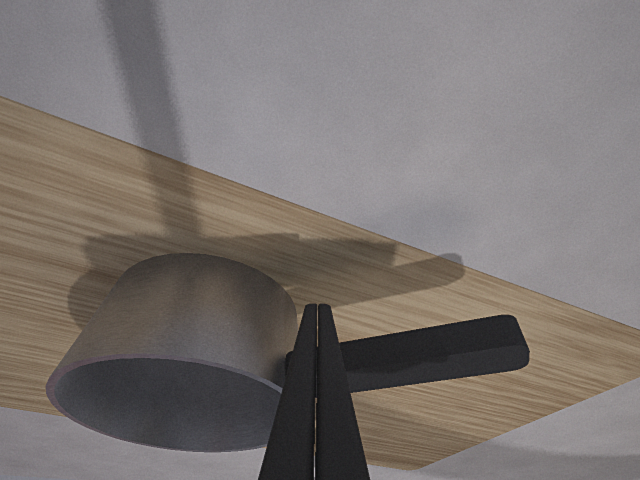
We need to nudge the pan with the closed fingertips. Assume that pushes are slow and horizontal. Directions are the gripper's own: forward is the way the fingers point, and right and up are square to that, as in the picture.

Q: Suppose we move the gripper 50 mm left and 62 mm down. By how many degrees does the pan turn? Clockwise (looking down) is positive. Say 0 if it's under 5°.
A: 0
